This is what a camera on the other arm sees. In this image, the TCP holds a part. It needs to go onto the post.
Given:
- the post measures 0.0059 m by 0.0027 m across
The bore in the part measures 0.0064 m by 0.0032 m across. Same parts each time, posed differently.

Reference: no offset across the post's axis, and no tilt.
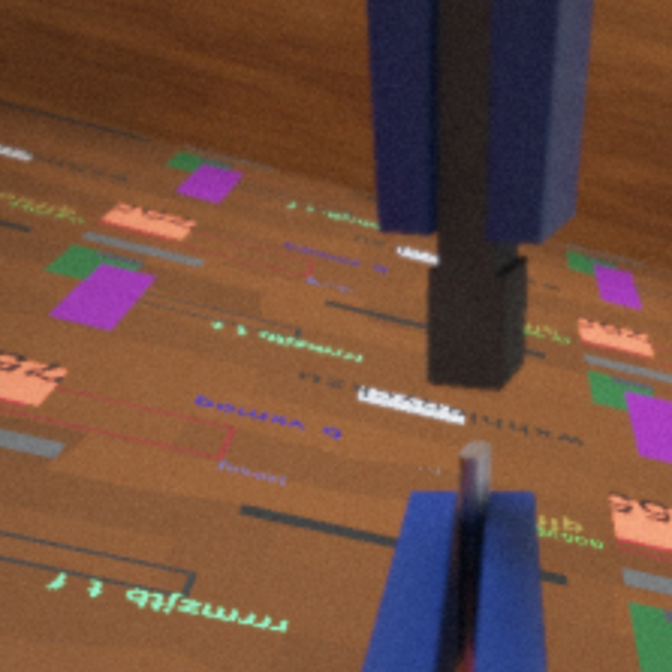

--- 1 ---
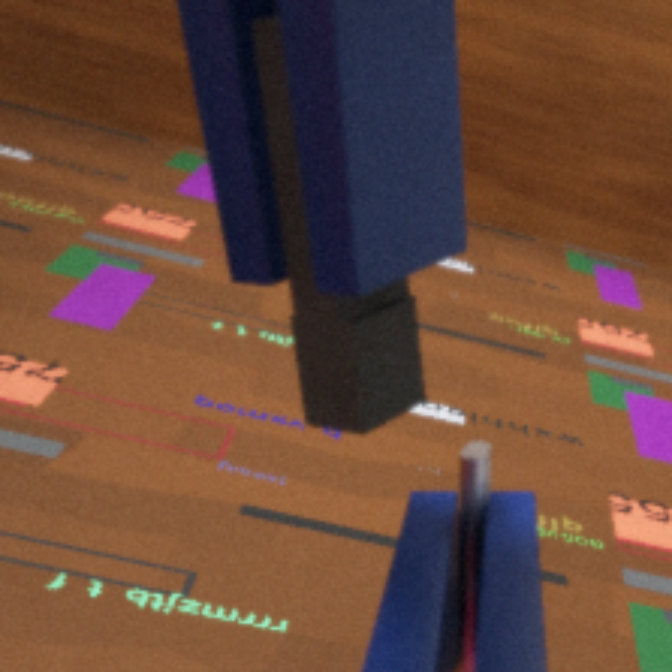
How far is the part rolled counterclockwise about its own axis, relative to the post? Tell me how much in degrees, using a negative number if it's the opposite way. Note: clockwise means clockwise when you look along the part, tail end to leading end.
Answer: -20
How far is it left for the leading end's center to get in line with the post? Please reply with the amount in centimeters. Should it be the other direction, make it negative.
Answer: -1.18
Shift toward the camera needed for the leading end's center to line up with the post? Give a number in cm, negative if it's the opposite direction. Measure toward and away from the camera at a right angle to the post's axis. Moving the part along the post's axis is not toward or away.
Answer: -0.01
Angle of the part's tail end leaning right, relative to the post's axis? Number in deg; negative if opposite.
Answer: -6
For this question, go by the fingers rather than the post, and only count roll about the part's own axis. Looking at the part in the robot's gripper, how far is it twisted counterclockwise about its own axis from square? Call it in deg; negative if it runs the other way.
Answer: 0

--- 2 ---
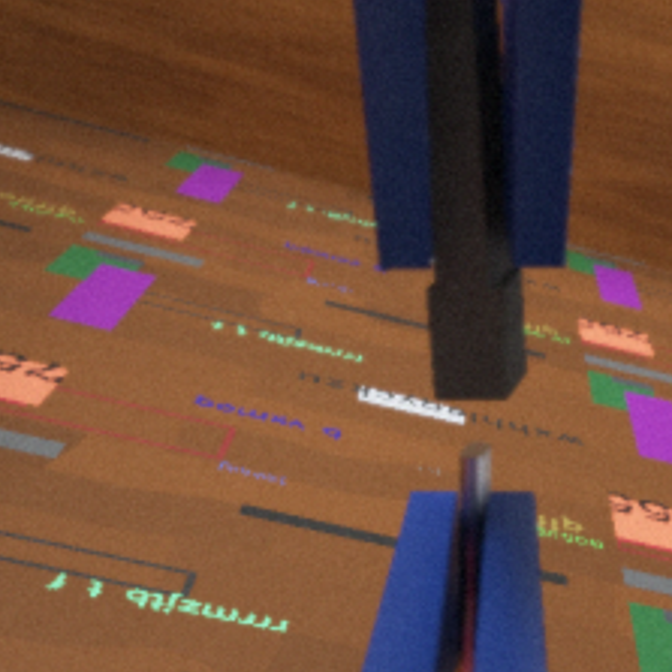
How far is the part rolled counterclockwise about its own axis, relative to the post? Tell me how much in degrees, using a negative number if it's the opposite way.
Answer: 1
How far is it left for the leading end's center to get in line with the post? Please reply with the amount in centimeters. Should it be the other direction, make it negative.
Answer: 0.06
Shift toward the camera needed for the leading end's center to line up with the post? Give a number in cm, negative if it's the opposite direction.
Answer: 0.28
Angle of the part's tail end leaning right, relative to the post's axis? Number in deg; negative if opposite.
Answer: -5
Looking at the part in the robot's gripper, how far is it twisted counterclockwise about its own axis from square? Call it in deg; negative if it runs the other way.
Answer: -15

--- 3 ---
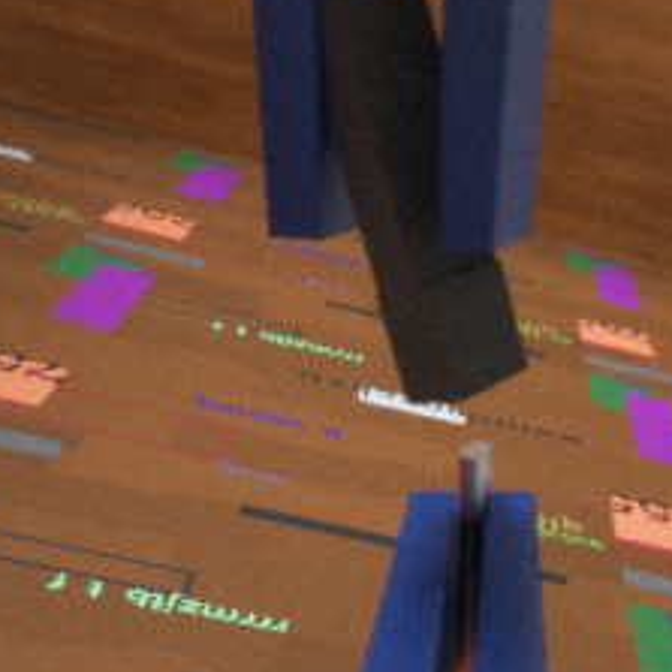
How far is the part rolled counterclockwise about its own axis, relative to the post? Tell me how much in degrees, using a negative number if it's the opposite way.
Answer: -27
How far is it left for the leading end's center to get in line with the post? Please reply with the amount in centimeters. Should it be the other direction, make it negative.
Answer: -0.08
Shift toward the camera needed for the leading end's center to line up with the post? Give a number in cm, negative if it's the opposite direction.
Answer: -0.32
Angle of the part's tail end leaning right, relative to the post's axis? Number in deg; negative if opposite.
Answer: -16
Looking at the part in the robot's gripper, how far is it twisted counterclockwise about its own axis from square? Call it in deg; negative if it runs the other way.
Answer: -27

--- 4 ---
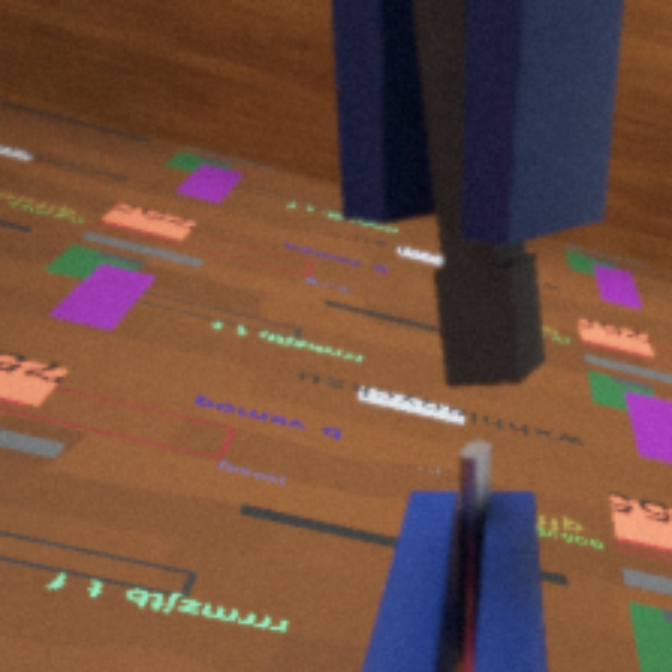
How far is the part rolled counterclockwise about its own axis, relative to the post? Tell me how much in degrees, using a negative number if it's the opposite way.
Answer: -2
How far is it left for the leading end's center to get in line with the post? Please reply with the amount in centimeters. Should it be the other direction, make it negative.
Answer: 0.21
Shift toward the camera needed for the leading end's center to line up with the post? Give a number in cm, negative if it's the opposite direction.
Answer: -0.12
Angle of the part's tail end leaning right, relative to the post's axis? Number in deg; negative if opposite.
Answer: -7
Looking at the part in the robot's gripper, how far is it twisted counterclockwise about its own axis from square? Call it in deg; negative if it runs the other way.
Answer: 19

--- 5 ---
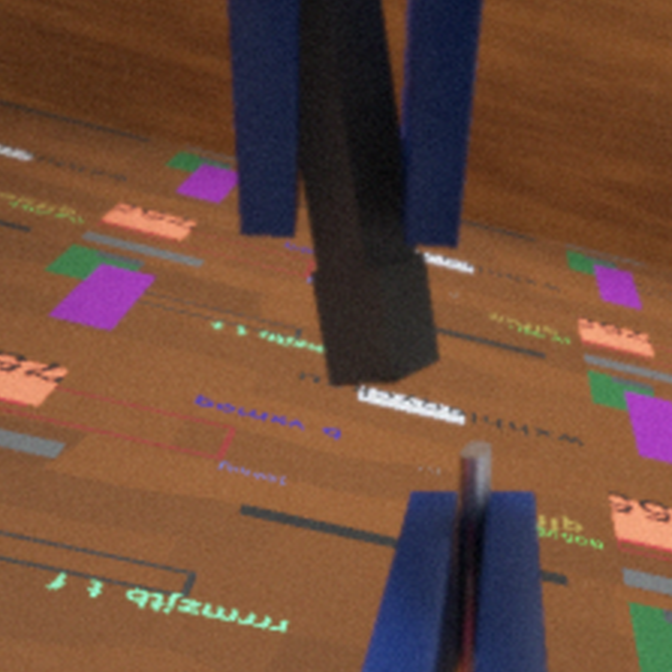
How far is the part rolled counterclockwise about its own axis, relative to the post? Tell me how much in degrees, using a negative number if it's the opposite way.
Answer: -9
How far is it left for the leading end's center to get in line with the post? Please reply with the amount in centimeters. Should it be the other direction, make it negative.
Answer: -0.98
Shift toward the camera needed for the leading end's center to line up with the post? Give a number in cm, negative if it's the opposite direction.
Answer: 0.21
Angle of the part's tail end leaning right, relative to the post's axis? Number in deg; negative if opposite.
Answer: -8
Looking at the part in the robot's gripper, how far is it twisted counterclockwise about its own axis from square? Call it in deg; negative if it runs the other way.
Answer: -29

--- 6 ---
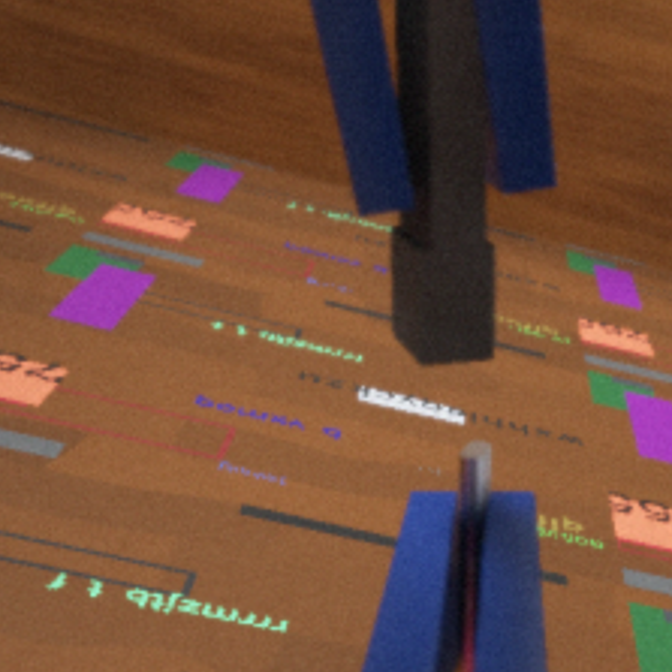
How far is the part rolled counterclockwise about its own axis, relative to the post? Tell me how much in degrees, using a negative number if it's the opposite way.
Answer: 32
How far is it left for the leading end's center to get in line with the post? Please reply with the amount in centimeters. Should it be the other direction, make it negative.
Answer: -0.37
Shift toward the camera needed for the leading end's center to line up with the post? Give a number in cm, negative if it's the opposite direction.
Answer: 0.04
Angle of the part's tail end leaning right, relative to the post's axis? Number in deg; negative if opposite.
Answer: -1
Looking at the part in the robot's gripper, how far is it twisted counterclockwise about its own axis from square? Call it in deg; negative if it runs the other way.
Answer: 12

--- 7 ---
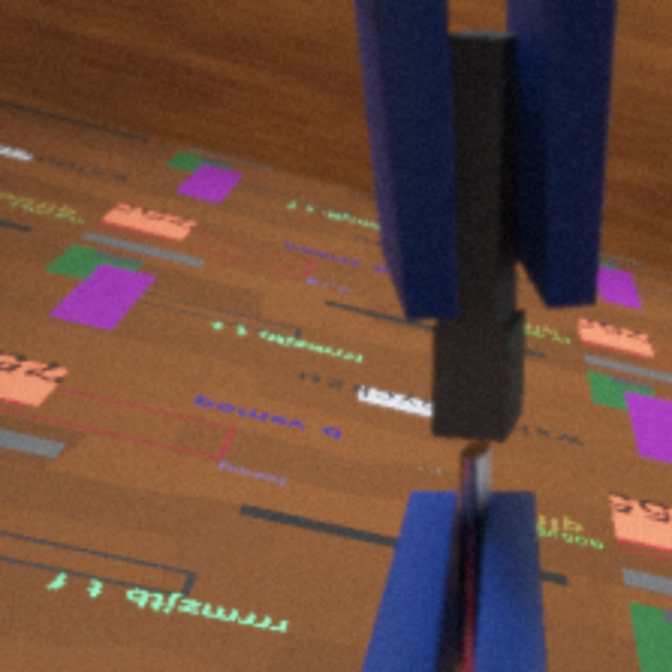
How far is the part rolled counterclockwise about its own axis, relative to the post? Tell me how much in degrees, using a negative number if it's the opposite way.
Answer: 3
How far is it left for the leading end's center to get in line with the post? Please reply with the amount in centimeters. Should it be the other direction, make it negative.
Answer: 0.03
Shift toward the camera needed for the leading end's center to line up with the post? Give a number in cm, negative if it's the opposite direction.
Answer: 0.13
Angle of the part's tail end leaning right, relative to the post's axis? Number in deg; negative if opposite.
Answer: 0
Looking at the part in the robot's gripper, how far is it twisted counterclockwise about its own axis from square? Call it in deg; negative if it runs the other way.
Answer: -21
